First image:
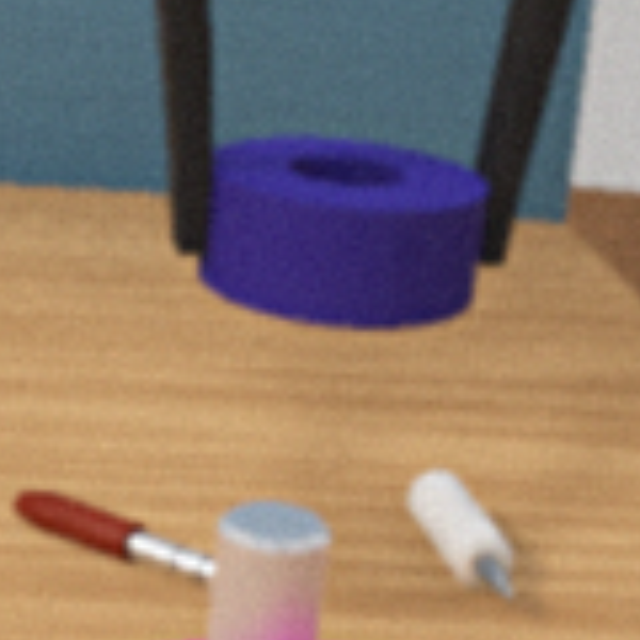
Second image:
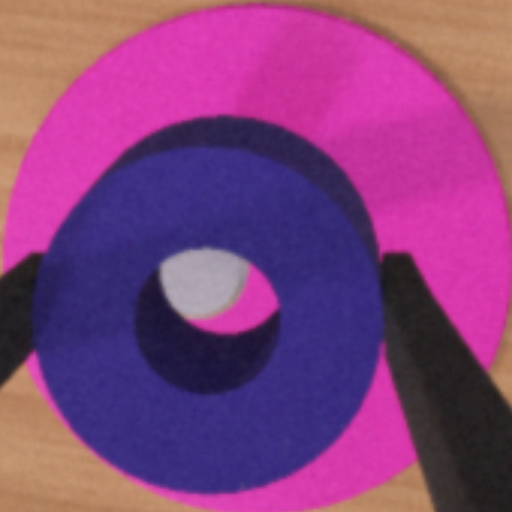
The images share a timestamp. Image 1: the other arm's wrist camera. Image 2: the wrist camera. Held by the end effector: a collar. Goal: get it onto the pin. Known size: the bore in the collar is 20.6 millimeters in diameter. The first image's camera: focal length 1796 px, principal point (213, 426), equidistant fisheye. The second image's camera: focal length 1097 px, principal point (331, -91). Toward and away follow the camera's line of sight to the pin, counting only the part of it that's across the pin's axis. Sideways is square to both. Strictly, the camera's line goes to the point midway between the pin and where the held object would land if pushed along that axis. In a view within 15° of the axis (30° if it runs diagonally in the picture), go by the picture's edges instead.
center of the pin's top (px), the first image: (275, 520)
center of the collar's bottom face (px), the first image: (335, 283)
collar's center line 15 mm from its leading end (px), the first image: (344, 202)
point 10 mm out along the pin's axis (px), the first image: (280, 468)
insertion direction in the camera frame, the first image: [-0.08, 0.93, 0.35]
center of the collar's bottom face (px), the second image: (225, 268)
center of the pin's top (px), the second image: (196, 271)
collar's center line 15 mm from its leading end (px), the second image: (212, 306)
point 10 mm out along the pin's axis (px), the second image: (188, 288)
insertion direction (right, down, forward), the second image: [0.02, 0.00, 1.00]
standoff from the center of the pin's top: 39.9 mm
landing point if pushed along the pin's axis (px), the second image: (248, 201)
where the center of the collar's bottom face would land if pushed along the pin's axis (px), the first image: (312, 490)
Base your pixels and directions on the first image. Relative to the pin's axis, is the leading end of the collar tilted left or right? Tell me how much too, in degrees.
0°
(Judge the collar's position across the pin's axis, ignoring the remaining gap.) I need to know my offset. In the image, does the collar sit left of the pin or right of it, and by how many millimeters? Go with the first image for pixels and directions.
Right of it, 6.2 mm
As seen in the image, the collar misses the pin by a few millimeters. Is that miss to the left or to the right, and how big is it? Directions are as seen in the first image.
To the right, 6.2 mm
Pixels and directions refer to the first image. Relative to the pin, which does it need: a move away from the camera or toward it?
toward
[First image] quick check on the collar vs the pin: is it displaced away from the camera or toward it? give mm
away from the camera, 15.8 mm
